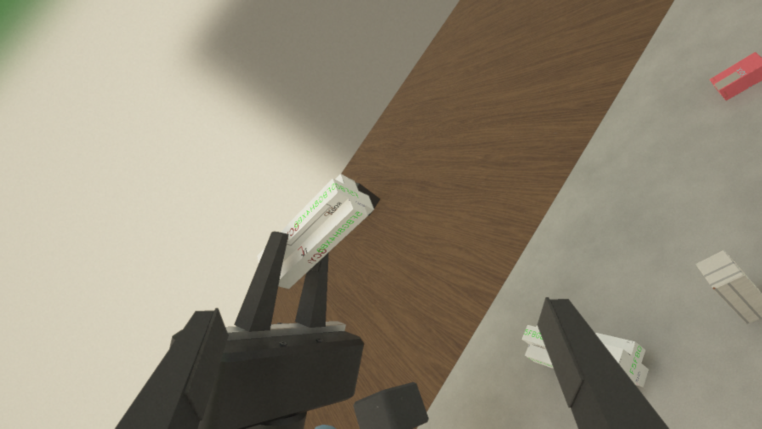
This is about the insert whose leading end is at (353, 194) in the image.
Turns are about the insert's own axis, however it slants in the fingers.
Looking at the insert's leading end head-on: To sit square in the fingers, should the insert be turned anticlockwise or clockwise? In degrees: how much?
anticlockwise, 12°

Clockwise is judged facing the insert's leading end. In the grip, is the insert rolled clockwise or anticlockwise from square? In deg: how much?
clockwise, 12°

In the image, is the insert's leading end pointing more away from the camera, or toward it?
toward
